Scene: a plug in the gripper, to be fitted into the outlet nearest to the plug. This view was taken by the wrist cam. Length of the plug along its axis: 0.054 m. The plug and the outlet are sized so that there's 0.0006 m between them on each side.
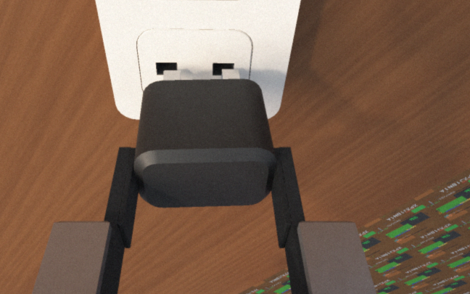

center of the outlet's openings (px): (194, 69)
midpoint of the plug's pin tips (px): (201, 73)
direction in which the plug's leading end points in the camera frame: [-0.03, -0.70, 0.71]
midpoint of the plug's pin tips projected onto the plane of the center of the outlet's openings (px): (201, 68)

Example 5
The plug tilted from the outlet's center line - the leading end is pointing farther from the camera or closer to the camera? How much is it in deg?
0.1 degrees closer

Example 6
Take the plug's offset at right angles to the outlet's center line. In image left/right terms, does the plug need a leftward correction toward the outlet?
Yes

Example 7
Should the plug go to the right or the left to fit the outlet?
It should go to the left.

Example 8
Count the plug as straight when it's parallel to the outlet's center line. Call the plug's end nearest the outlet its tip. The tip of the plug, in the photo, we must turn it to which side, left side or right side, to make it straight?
right

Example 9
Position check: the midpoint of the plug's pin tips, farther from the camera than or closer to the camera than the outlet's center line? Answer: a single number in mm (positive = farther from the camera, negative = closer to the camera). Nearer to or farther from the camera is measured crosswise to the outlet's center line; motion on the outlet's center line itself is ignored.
-0.5
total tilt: 1.9 degrees
